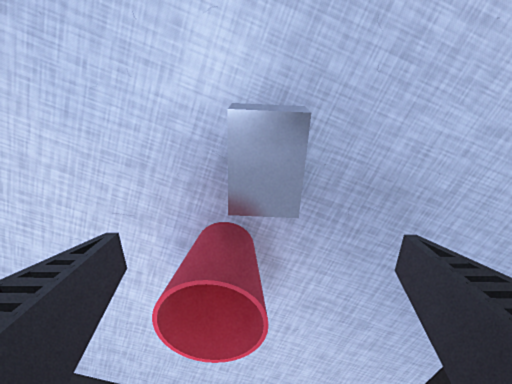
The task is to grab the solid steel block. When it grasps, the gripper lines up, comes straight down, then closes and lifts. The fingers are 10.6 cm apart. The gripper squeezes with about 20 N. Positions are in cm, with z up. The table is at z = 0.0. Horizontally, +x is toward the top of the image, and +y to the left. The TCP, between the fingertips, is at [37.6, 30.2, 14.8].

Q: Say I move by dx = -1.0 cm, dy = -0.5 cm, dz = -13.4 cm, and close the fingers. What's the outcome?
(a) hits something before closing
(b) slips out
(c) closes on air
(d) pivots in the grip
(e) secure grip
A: e
